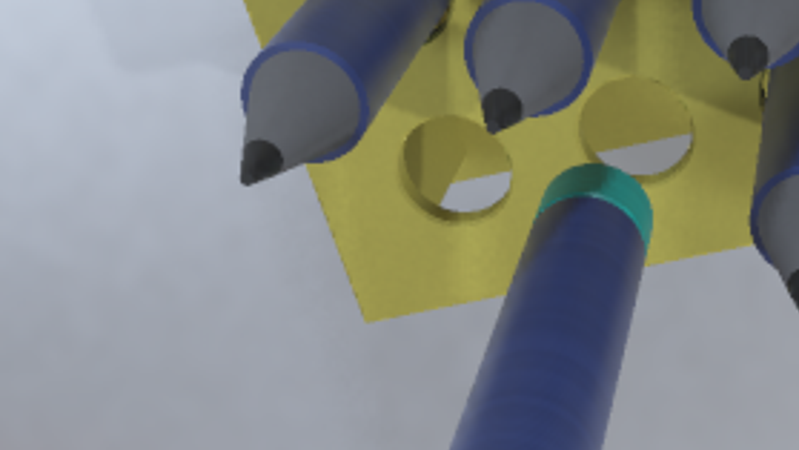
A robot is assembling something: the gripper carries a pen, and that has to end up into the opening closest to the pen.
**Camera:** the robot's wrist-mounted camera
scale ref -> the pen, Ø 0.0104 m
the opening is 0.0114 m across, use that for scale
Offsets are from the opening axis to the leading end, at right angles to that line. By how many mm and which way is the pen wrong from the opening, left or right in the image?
1 mm left
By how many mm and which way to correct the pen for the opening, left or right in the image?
1 mm right
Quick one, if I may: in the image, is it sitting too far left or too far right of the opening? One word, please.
left
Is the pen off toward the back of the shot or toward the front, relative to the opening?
Toward the back
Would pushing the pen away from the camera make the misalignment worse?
Yes
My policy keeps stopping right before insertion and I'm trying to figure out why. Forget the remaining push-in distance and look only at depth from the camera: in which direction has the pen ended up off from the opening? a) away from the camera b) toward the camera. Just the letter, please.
a
